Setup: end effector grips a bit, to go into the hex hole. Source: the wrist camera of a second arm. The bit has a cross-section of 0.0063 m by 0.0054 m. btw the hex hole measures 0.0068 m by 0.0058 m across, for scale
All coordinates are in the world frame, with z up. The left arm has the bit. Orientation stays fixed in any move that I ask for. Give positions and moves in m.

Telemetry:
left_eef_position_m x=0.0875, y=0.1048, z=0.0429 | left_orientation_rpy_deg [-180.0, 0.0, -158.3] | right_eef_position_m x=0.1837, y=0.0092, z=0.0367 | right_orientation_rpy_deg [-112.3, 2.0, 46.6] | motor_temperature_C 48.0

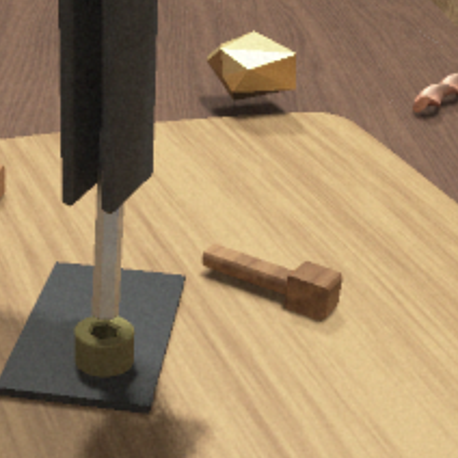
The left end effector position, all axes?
x=0.0875, y=0.1048, z=0.0429

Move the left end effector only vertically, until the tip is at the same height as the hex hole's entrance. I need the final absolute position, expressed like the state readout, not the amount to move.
x=0.0875, y=0.1048, z=0.0393

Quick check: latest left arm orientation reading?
[-180.0, 0.0, -158.3]
